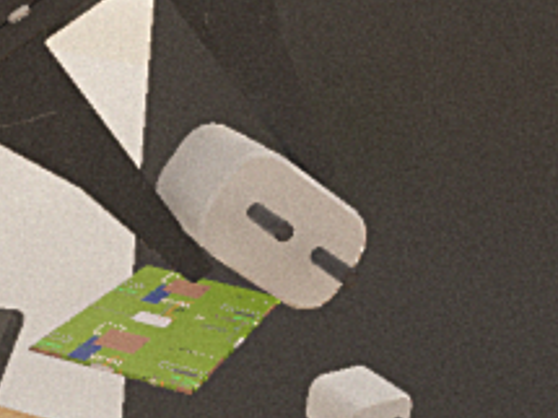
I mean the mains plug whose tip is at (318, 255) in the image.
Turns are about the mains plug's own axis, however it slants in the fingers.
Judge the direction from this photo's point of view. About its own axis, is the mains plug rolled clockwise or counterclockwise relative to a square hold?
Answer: counterclockwise
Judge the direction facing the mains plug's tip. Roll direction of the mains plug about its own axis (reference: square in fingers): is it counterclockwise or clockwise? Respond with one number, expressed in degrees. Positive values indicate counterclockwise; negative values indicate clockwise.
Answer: 19
